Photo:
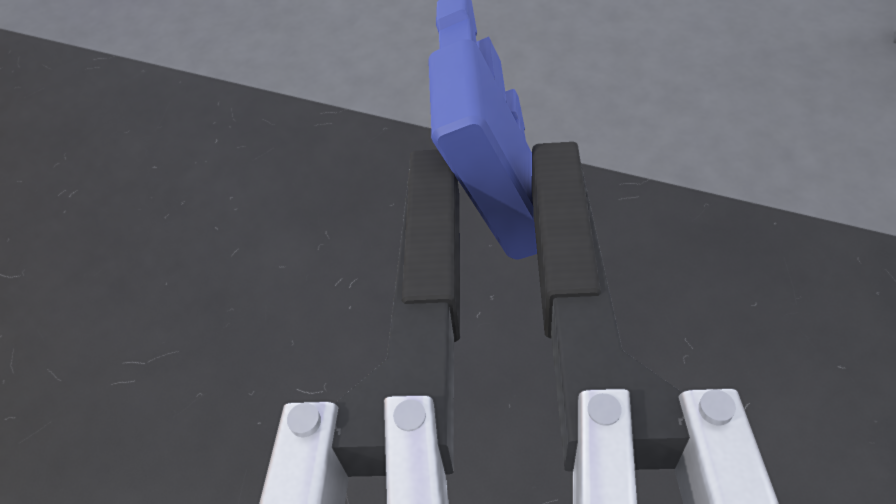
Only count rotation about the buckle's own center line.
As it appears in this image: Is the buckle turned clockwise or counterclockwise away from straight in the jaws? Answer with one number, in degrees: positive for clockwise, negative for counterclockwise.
-20
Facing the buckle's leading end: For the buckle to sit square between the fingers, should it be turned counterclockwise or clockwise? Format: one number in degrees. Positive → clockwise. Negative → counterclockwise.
-20
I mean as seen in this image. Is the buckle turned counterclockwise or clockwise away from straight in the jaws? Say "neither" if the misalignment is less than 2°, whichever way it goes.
counterclockwise
